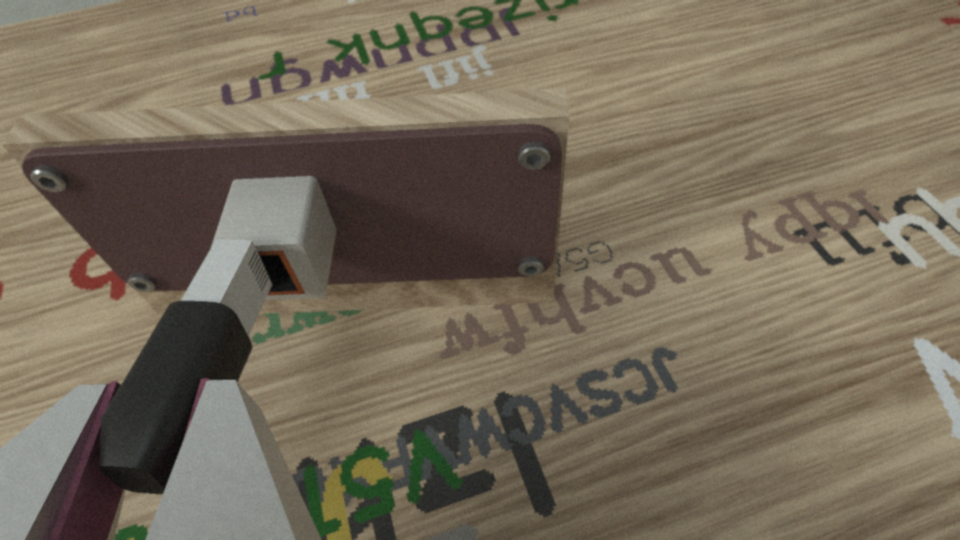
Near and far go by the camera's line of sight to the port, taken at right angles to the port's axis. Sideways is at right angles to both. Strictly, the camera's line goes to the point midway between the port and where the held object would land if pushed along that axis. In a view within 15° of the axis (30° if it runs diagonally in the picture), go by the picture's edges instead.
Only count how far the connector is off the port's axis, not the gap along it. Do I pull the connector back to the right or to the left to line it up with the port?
right
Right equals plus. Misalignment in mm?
-4.9 mm
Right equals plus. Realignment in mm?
4.9 mm
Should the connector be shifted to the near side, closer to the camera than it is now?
No
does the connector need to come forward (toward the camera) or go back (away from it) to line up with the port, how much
back, 3.9 mm
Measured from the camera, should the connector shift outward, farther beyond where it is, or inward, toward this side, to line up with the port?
Outward
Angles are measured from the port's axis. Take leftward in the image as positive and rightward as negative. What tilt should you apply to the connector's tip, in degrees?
9°
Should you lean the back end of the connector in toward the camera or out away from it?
away
